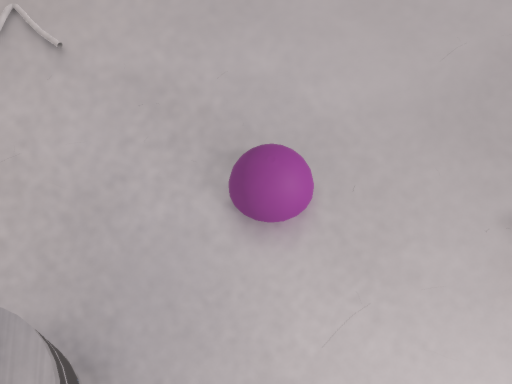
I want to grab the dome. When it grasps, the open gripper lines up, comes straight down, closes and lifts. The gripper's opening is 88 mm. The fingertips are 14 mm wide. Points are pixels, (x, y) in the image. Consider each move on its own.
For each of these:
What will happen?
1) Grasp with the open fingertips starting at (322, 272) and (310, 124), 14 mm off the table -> A finger catches its edge, and pushes it aside.
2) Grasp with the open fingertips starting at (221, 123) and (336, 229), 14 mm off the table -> It slips out of the fingers as they lift.
